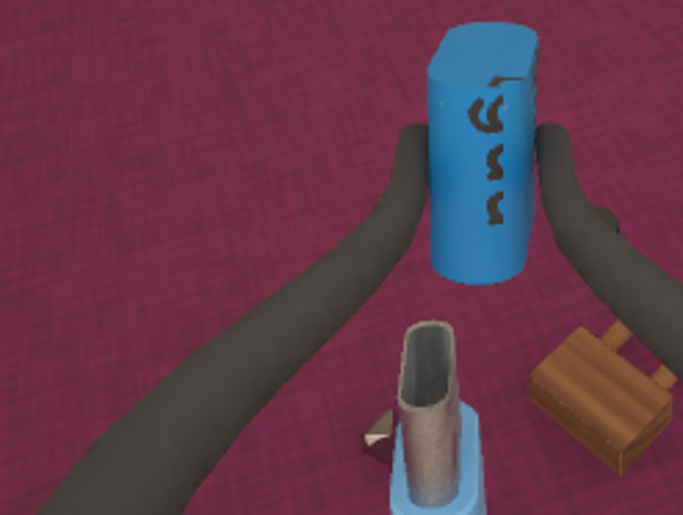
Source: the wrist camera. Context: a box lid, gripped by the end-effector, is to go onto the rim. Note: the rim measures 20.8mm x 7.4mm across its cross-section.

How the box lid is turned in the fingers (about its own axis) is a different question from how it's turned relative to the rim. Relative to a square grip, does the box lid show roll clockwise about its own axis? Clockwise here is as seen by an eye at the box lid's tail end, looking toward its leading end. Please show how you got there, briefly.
Across its leading end, its midline runs from (440, 232) to (530, 238)
Square in the fingers, that would run from (439, 235) to (530, 235)
So it's rolled about 8° clockwise
=> Yes
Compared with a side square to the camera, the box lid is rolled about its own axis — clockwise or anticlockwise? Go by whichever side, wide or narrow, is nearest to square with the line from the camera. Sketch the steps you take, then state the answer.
Across its leading end, its midline runs from (440, 232) to (530, 238)
Square to the camera, that would run from (439, 235) to (530, 235)
So it's rolled about 8° clockwise
=> Clockwise
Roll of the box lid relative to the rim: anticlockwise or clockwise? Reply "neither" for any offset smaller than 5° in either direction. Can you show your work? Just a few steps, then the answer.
Across its leading end, its midline runs from (440, 232) to (530, 238)
Matched to the rim, that would run from (439, 235) to (530, 235)
So it's rolled about 8° clockwise
=> Clockwise
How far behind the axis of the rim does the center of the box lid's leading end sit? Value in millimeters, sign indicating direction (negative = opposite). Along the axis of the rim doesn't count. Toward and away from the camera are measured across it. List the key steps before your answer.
Leading end at (484, 235), rim at (426, 363)
Gap along the axis ≈ 15.1 mm
Pushed straight on, it lands at (491, 323)
Its miss has a component of 33.1 px away from the viewer
Scale that way ≈ 4.15 px/mm
Offset = 33.1 / 4.15 = 8.0 mm
=> +8.0
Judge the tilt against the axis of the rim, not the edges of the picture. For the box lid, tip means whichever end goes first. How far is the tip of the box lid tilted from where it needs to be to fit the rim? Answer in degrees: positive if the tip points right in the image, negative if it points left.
-4°
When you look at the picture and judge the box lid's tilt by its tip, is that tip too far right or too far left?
The tip is too far left.
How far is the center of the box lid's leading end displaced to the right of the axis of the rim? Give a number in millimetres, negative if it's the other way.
+10.0
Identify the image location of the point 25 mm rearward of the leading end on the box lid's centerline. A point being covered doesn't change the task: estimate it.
(484, 77)
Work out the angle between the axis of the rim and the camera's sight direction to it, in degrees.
54°
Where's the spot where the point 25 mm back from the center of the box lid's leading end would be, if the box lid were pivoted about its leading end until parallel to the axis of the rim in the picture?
(472, 77)
